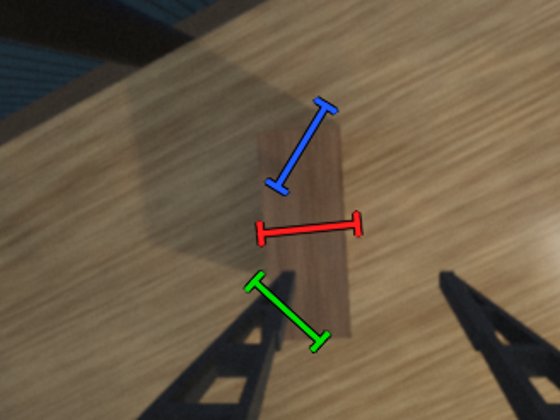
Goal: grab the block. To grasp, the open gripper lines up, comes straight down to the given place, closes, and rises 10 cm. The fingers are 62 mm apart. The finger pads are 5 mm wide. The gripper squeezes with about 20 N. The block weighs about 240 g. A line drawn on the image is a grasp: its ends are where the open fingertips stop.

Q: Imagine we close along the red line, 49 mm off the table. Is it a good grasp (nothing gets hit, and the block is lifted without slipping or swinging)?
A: Yes.
